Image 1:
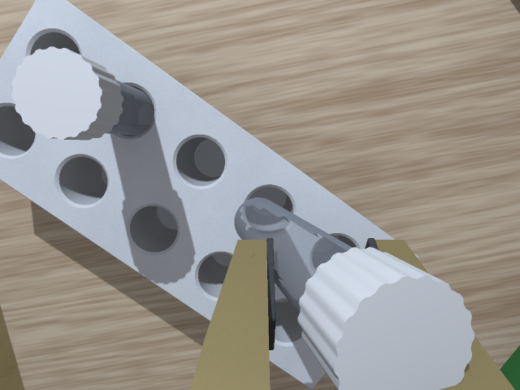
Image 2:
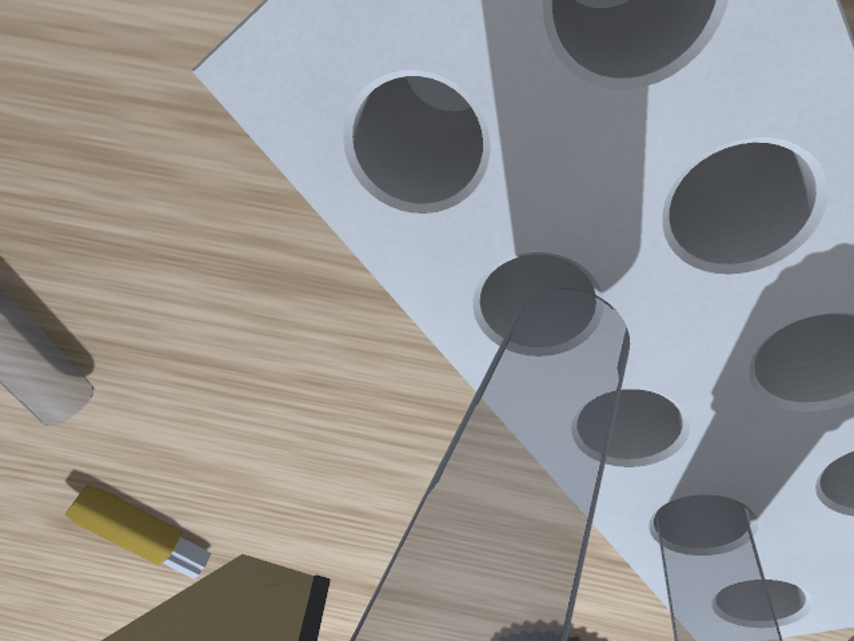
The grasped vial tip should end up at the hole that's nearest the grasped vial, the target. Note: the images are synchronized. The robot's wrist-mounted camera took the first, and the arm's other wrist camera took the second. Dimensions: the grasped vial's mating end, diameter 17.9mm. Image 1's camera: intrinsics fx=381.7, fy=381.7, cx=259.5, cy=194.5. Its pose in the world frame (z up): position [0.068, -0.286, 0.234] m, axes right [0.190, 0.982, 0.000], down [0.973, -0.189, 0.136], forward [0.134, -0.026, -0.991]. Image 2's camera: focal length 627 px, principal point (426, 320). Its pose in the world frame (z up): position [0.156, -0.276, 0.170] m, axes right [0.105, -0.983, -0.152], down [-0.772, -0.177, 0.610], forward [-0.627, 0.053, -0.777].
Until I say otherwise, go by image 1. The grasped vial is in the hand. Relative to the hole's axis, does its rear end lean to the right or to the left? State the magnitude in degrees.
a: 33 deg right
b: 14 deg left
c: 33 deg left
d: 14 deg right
d
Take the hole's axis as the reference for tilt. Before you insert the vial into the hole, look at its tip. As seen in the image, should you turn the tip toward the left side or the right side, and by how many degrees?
The right side, 14 degrees
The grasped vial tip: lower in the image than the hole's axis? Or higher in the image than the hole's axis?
lower
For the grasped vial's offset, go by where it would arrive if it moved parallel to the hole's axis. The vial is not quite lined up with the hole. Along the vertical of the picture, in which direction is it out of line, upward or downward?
Downward
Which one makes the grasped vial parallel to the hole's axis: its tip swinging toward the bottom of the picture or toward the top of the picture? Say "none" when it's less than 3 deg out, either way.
none
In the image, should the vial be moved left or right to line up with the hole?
Right
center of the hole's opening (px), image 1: (269, 211)
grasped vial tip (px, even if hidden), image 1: (257, 220)
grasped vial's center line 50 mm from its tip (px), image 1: (302, 260)
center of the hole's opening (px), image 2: (536, 307)
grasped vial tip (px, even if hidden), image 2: (570, 335)
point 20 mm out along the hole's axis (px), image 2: (534, 392)
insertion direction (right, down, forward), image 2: [0.15, -0.61, 0.78]
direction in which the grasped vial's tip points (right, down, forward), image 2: [0.37, -0.52, 0.77]
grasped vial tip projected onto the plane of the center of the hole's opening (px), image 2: (569, 307)
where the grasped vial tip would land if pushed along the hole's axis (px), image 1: (257, 216)
